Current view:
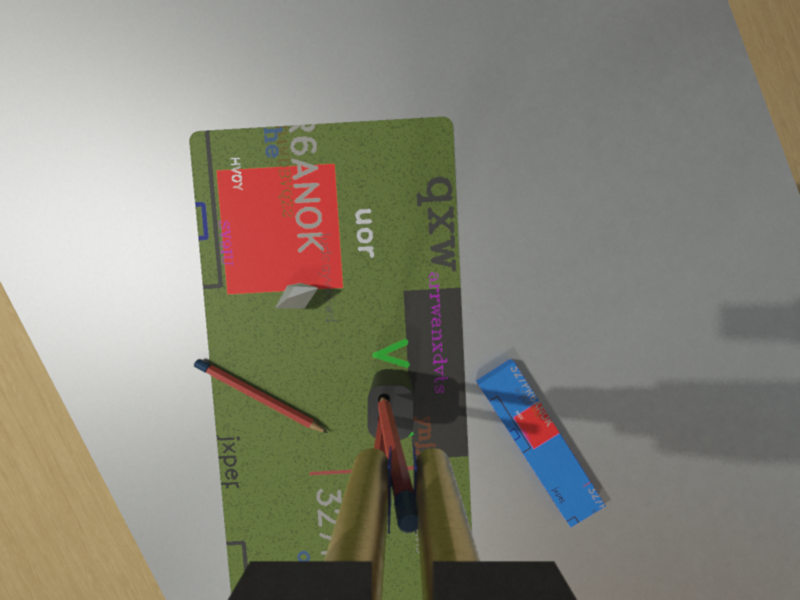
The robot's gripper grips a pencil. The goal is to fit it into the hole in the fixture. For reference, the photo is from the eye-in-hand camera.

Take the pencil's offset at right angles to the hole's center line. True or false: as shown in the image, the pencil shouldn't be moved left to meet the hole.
True
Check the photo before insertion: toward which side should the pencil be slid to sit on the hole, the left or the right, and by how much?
The right, 2 mm
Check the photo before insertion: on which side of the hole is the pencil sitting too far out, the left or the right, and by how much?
The left, 2 mm
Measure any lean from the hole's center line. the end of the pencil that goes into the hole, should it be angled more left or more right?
right
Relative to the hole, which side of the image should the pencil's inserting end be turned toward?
Right
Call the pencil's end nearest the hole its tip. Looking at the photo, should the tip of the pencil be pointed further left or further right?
It should be pointed further right.
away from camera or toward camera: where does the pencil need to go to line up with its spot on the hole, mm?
away from camera, 5 mm
